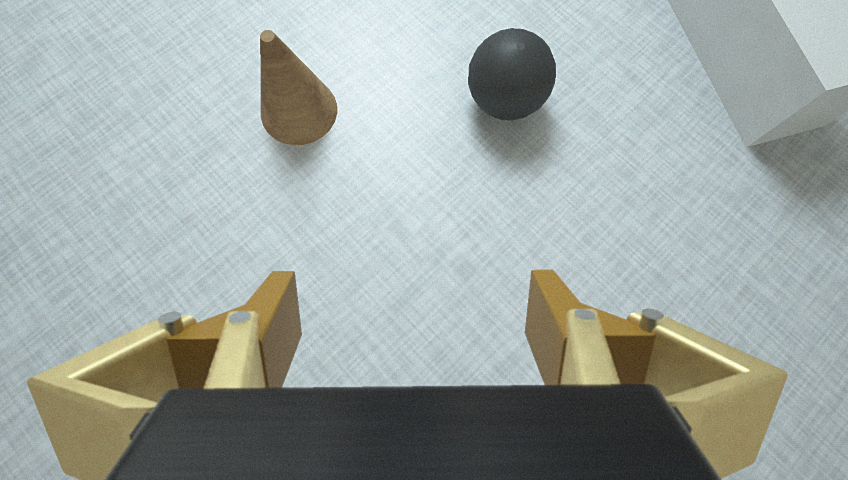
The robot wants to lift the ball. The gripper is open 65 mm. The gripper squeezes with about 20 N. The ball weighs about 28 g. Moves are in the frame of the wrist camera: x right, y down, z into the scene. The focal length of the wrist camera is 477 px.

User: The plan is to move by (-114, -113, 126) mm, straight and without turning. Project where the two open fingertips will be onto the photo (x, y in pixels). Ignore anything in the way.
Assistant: (149, 66) and (269, 66)

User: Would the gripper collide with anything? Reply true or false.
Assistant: true
